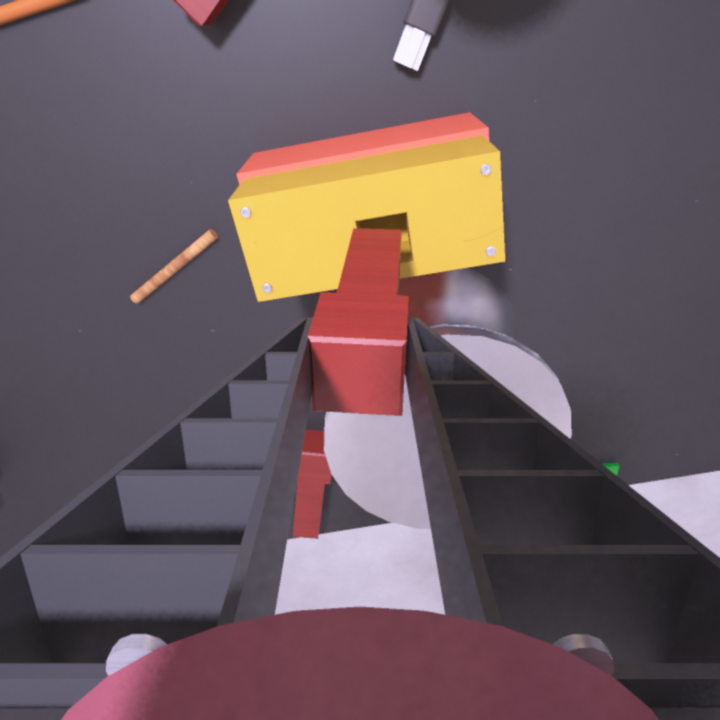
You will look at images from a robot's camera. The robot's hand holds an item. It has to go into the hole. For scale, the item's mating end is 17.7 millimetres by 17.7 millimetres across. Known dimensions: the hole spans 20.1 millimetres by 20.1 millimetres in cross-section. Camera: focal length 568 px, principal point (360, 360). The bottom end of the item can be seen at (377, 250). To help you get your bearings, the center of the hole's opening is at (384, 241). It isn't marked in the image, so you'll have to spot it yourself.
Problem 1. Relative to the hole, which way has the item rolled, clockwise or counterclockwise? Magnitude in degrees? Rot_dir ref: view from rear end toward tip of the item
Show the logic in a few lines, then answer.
Across its tip, its midline runs from (356, 249) to (397, 250)
Matched to the hole, that would run from (356, 252) to (397, 247)
So it's rolled about 10° clockwise
=> 10° clockwise
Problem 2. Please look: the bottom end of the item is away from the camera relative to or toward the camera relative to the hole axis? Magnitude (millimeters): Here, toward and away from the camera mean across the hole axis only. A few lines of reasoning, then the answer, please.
Tip at (377, 250), hole at (384, 241)
Gap along the axis ≈ 13.6 mm
Pushed straight in, it lands at (376, 238)
Its miss has a component of 4.4 px toward the camera
Scale that way ≈ 2.45 px/mm
Offset = 4.4 / 2.45 = 1.8 mm
=> 1.8 mm toward
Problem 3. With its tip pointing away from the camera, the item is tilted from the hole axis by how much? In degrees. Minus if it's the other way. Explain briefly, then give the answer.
If it were straight, the item would be seen about 20° from end-on
It's seen about 25° from end-on
Its rear end leans 25 - 20 = 5° away from the camera, so its tip points toward the camera
=> -5
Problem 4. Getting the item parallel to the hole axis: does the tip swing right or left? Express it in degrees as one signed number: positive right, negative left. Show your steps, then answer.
Tip at (377, 250)
50 mm back along its center line: (366, 320)
If it were straight, that would be at (381, 308)
The difference has a component of 16.7 px left
At about 3.33 px/mm, that's 16.7 / 3.33 = 5.0 mm
Its rear end leans asin(5.0 / 50) = 6° that way, so its tip points right
=> -6
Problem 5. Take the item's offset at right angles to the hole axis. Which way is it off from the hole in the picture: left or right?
Left
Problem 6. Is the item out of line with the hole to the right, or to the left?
left
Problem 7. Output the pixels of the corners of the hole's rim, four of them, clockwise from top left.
(355, 221), (406, 212), (413, 261), (364, 269)
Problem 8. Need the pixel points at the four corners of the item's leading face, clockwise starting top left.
(356, 229), (398, 231), (397, 269), (356, 268)
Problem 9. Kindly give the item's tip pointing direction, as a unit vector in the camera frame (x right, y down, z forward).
[0.09, -0.58, 0.81]
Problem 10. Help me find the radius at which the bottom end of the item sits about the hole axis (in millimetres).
3.7
